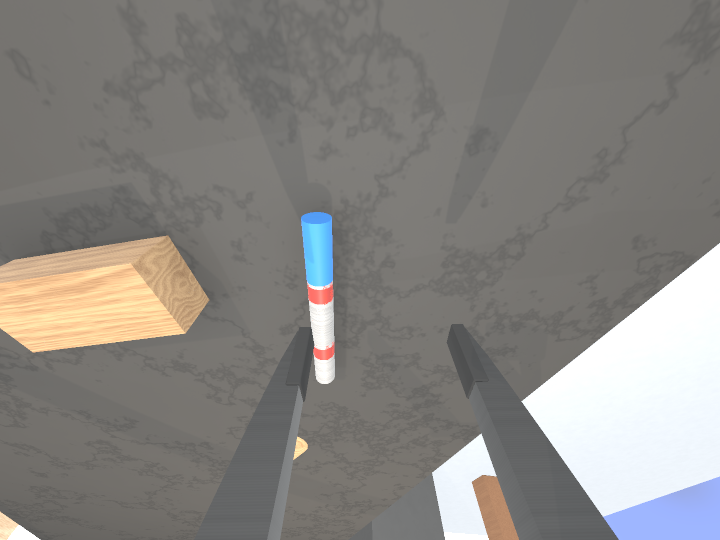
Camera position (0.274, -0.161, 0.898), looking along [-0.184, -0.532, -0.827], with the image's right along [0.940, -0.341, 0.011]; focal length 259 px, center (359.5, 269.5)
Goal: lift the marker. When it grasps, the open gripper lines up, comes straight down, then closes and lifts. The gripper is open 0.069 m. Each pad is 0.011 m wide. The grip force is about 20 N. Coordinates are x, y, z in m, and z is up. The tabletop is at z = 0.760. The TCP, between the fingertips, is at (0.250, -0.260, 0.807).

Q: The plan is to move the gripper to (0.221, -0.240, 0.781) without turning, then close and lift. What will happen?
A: The fingers miss it, and close on air.

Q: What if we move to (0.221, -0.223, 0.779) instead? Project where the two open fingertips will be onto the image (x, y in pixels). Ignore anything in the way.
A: (241, 265) and (367, 262)

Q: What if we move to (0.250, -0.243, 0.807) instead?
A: (297, 312) and (442, 310)

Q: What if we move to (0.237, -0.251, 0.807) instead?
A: (280, 330) and (417, 328)
